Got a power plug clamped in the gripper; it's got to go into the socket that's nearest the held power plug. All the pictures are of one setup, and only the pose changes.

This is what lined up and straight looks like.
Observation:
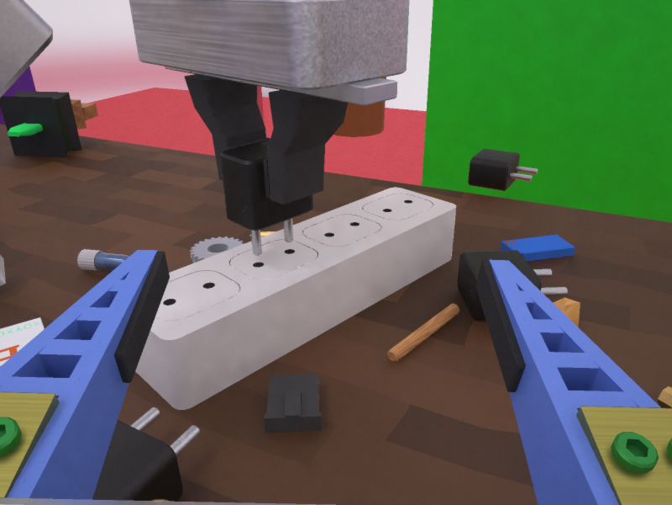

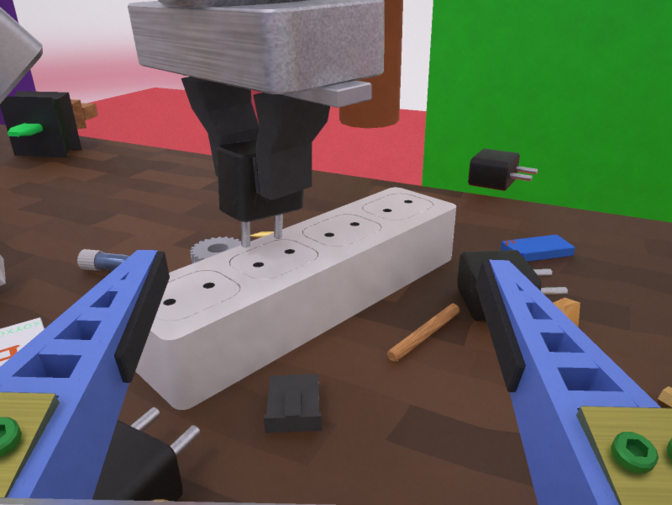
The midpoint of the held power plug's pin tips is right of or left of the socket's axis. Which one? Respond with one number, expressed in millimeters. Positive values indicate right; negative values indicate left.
-5.2

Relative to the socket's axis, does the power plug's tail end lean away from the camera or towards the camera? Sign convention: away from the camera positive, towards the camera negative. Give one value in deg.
2

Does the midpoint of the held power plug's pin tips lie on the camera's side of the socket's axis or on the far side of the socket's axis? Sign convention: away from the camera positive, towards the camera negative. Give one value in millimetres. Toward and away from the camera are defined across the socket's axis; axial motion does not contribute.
11.7

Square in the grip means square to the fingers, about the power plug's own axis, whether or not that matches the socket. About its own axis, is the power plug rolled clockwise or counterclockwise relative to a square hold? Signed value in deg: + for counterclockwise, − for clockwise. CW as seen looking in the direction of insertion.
0

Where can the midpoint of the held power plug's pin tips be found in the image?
(262, 241)

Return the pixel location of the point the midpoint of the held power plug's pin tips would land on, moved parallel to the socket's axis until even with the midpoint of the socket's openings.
(262, 248)

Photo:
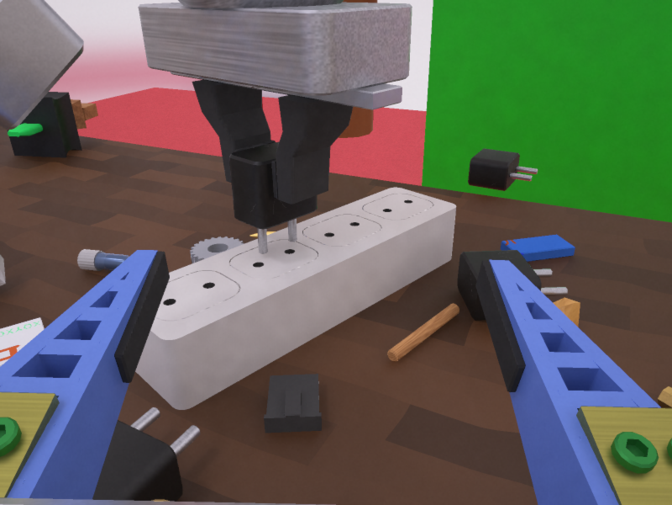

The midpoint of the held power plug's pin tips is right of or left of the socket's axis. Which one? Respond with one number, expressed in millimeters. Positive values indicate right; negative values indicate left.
2.3

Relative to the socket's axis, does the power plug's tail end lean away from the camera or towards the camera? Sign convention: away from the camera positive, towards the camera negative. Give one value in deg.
1

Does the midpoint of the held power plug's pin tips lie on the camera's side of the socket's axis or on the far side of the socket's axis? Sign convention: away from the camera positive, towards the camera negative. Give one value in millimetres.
7.9

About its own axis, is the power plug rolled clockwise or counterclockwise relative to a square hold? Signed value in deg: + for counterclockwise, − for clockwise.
0

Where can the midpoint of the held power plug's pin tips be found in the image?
(278, 246)

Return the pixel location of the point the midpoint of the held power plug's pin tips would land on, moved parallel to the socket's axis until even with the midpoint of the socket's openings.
(278, 250)

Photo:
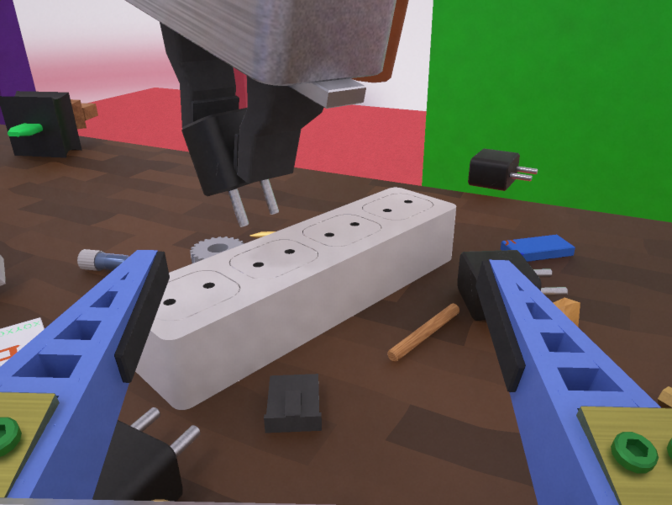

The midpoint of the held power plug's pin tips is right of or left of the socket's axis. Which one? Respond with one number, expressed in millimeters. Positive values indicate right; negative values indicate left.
-5.2

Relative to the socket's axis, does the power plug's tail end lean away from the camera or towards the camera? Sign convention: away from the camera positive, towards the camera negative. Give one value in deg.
17

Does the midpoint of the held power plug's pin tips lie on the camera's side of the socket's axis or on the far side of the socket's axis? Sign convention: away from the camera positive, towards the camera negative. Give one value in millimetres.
-3.9

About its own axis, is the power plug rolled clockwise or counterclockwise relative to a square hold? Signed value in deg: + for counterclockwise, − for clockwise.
13

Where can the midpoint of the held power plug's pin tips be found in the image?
(260, 219)

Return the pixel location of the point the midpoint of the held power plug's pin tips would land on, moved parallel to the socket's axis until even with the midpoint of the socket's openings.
(263, 262)

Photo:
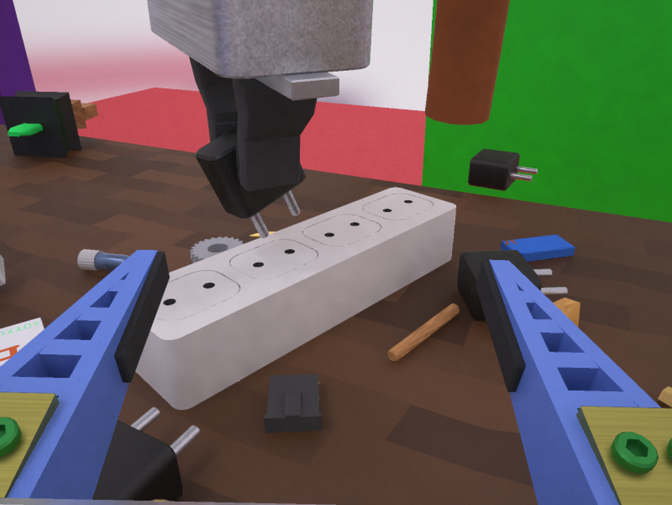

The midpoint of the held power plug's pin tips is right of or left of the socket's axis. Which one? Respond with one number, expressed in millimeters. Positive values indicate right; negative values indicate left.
4.2

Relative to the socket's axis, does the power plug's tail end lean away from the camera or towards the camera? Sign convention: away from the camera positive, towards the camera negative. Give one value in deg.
-4

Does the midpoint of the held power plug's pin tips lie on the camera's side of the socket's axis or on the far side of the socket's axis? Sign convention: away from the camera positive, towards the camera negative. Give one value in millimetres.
4.3

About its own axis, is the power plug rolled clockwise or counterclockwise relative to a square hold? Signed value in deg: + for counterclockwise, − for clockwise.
12

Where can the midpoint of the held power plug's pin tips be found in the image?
(281, 224)

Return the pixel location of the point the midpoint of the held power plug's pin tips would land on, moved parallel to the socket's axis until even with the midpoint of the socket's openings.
(282, 253)

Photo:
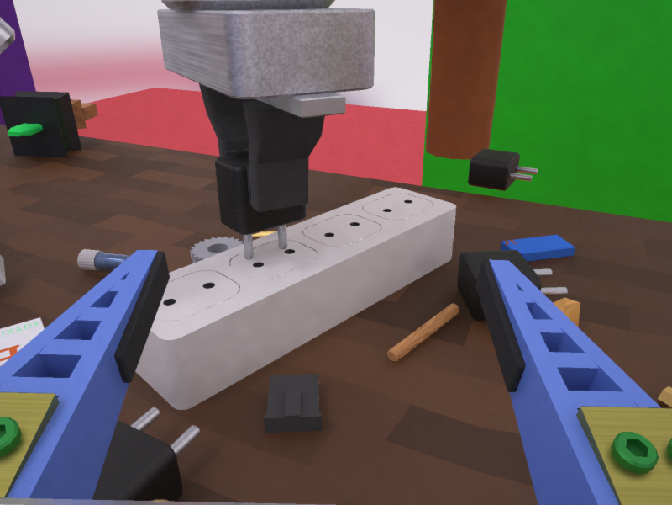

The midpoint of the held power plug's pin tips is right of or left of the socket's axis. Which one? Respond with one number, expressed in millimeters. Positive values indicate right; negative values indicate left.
-3.6

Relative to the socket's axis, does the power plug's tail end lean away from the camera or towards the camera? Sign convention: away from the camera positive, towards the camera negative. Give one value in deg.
2

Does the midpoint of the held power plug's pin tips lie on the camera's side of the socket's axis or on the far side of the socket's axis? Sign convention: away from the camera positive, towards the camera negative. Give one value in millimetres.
5.1

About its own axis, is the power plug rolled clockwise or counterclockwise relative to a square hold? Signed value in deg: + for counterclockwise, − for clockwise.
10

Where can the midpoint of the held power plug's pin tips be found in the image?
(266, 252)

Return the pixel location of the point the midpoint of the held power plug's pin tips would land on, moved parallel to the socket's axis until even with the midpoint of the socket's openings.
(266, 253)
